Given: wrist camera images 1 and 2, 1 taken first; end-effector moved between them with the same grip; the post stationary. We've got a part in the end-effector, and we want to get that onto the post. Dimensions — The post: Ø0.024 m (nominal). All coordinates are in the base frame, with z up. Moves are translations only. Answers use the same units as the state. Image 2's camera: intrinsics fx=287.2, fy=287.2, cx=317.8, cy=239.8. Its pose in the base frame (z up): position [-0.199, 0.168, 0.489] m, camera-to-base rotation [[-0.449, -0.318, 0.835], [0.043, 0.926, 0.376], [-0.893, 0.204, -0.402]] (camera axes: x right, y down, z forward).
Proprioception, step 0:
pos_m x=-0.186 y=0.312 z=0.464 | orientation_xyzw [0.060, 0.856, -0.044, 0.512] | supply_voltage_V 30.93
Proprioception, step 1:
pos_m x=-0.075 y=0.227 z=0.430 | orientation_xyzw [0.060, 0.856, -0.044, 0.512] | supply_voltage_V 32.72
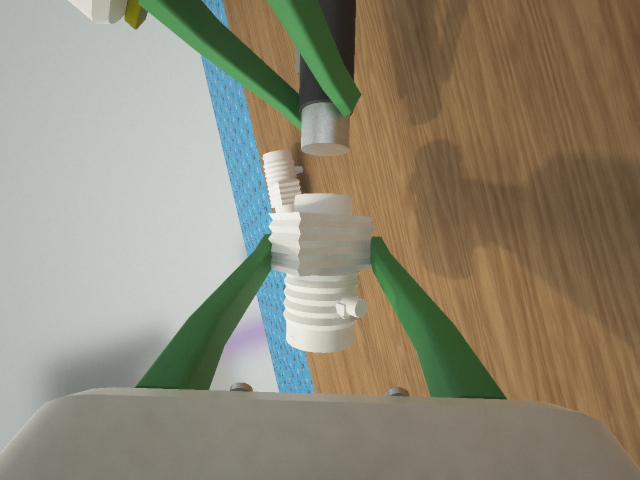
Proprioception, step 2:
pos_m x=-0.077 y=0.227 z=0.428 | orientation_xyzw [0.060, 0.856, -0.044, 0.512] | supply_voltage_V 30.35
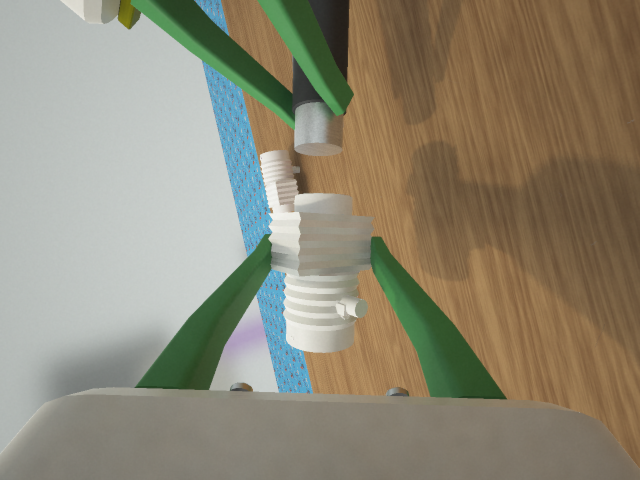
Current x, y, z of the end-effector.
x=-0.077 y=0.227 z=0.428
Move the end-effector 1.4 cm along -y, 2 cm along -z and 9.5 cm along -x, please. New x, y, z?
x=-0.172 y=0.213 z=0.408
